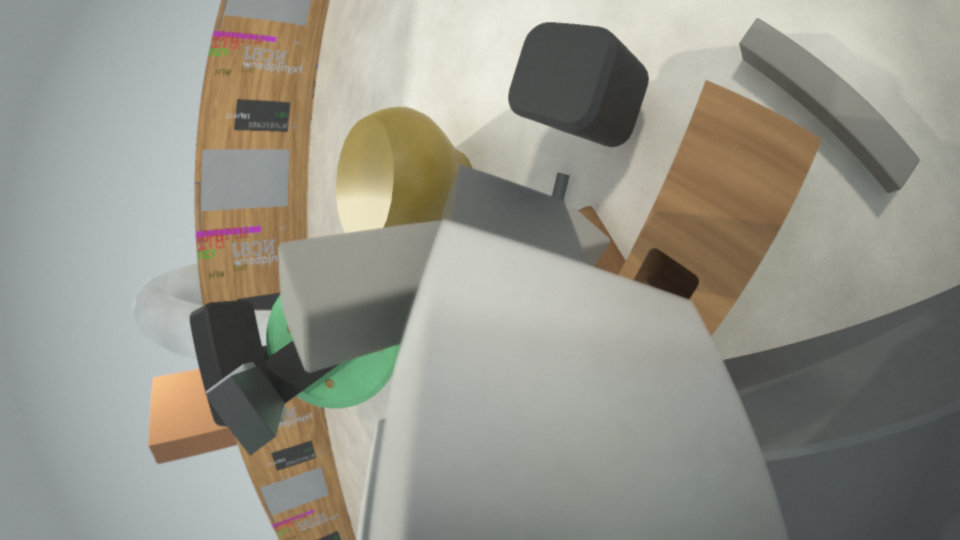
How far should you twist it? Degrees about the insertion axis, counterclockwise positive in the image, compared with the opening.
+8
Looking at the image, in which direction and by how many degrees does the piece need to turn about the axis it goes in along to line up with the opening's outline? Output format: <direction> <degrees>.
counterclockwise 8
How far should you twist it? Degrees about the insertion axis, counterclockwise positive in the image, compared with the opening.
+8
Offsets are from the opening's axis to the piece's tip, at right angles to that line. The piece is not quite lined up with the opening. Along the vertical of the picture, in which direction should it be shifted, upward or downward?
Downward
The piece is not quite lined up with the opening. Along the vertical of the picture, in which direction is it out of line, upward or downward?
Upward
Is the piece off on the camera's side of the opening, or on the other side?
the other side
